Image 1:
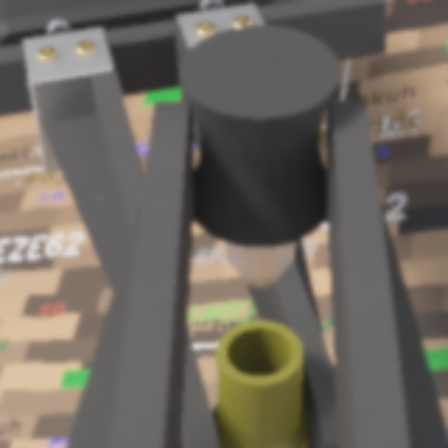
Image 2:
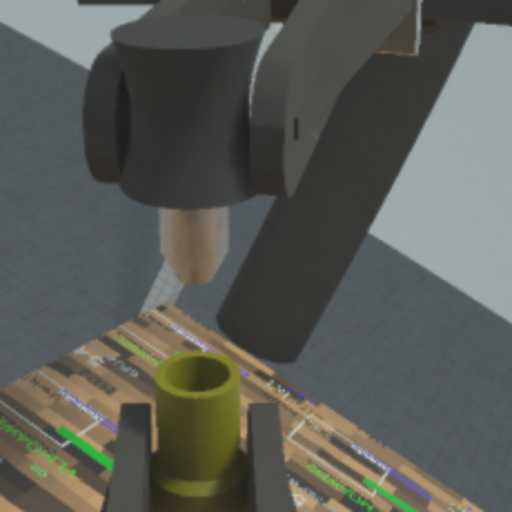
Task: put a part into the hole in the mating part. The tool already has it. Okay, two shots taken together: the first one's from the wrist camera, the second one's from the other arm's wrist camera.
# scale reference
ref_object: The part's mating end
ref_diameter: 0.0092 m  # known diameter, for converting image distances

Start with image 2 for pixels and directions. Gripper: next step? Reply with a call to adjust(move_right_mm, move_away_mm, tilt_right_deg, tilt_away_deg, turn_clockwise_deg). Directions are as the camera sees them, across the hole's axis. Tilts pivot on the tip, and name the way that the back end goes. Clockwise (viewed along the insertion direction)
adjust(0.1, 0.1, 0, 0, 0)
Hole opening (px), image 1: (259, 352)
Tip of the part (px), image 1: (260, 274)
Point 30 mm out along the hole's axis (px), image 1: (259, 197)
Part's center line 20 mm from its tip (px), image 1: (260, 162)
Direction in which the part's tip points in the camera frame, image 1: [0.06, 0.82, 0.57]
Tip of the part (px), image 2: (195, 277)
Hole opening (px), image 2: (197, 373)
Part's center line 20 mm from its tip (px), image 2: (191, 139)
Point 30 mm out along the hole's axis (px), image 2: (193, 180)
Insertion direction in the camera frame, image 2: [0.06, 0.85, 0.52]
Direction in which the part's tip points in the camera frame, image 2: [0.06, 0.85, 0.52]
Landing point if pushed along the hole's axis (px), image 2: (196, 373)
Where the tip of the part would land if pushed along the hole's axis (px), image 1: (259, 351)
